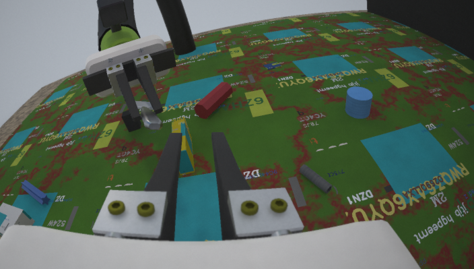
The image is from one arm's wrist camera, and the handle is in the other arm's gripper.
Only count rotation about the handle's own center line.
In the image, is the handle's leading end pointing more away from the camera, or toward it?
toward

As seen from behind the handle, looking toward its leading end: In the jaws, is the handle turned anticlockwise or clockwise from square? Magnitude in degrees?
anticlockwise, 23°
